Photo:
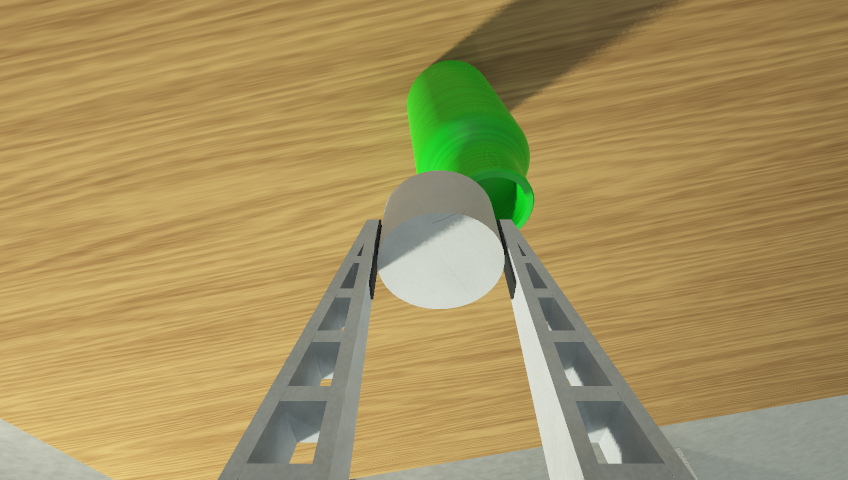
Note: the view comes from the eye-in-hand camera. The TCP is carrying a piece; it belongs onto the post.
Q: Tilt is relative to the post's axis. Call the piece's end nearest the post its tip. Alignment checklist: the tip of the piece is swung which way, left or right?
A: right
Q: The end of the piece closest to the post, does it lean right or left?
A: It leans right.
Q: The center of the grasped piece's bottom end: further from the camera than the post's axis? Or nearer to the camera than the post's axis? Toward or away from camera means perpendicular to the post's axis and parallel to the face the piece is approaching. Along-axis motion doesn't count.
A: Nearer
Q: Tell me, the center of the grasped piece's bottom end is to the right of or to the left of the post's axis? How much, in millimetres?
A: Left, 20.2 mm
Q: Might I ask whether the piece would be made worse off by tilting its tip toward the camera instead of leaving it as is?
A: No
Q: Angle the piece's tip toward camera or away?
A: toward
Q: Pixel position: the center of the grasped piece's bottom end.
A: [438, 218]
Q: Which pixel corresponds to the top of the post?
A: [490, 209]
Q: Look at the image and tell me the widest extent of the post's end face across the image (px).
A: 87 px
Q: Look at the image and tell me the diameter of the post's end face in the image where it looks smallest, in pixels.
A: 68 px
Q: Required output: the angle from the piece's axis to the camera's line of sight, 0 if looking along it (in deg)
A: 34 degrees
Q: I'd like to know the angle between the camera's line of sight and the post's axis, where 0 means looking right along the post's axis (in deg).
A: 37 degrees
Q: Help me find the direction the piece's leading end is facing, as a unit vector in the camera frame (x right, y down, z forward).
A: [0.00, -0.61, 0.80]
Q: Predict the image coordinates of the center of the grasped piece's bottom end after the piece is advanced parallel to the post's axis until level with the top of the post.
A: [435, 203]
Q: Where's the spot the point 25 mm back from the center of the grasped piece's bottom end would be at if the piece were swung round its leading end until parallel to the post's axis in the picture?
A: [447, 264]
